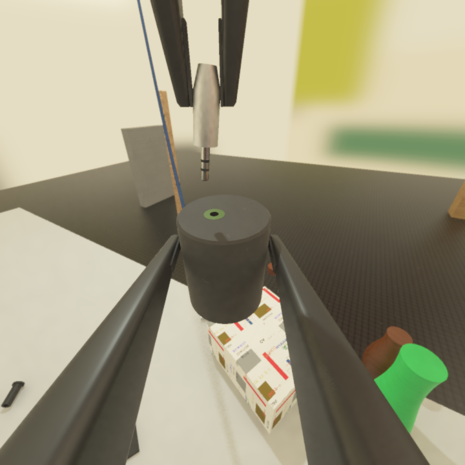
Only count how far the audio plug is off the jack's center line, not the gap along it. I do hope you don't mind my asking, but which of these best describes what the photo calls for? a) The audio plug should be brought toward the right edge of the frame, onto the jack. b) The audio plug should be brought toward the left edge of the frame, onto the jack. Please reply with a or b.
a
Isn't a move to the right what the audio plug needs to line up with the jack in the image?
Yes
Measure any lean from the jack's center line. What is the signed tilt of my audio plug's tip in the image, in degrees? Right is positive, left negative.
-6°
